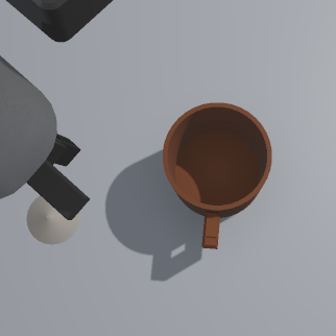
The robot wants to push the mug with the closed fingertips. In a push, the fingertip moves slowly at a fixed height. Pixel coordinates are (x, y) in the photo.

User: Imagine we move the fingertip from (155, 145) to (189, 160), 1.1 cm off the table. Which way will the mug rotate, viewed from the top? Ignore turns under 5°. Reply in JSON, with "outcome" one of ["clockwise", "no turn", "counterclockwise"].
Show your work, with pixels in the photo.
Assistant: In the photo, it goes mostly right.
The center of mass is at (216, 173).
The push's line passes through the center of mass.
Pushing right, through the center of mass, slides it with almost no turn.
Answer: {"outcome": "no turn"}
